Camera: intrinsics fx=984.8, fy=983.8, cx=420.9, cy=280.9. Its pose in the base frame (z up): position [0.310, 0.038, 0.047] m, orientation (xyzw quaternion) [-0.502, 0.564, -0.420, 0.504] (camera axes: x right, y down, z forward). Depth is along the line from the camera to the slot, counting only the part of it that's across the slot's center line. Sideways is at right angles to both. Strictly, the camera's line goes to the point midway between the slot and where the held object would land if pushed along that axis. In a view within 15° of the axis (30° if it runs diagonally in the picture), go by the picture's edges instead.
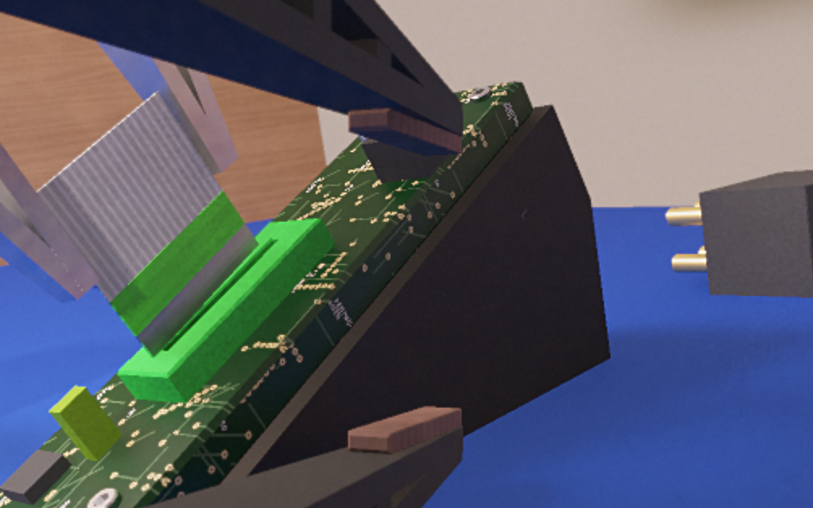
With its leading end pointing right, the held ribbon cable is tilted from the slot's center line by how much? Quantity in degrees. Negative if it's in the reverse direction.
2
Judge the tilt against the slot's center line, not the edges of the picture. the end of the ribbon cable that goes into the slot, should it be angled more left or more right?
left
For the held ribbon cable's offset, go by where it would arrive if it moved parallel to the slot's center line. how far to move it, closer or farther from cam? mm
farther, 1.0 mm
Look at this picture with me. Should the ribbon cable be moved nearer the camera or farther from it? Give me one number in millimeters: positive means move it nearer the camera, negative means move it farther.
-1.0 mm
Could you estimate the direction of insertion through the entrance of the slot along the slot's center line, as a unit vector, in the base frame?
[0.35, -0.28, -0.90]
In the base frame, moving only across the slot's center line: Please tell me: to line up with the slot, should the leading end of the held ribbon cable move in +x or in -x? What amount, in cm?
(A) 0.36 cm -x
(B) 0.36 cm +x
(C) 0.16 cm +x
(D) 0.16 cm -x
C
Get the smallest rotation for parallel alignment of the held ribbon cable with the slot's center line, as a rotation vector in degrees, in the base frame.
[2, 2, 0]
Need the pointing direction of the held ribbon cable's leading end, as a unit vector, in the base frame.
[0.37, -0.30, -0.88]
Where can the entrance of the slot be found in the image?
(223,290)
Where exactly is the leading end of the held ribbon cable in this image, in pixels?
(207,298)
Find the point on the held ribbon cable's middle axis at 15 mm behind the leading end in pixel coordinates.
(147,214)
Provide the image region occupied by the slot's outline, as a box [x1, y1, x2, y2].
[160, 237, 279, 349]
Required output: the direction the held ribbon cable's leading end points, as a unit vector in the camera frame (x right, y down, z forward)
[0.43, 0.76, 0.48]
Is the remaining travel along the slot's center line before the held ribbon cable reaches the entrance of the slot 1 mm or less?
Yes
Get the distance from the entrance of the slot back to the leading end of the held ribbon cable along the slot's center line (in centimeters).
0.06
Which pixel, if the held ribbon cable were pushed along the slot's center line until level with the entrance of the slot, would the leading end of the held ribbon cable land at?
(210,301)
